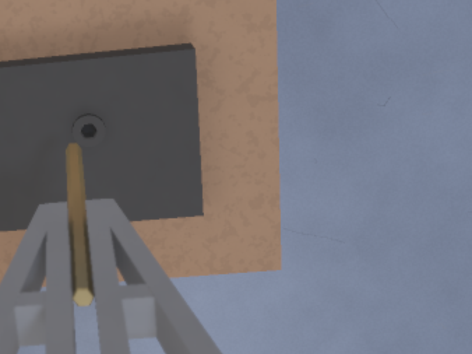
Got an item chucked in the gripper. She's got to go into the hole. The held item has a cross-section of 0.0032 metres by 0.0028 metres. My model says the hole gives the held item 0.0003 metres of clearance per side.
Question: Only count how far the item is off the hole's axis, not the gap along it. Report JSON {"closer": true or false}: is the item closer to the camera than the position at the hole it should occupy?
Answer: {"closer": true}

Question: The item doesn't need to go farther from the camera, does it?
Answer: Yes, it does.

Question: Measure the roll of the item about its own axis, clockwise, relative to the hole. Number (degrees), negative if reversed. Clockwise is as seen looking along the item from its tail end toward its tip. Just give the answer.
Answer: 0.0
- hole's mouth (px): (88, 131)
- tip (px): (73, 149)
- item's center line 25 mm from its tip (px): (76, 200)
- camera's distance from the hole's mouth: 18.8 cm
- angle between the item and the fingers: 0.4°
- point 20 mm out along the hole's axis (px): (93, 163)
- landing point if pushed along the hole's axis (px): (70, 113)
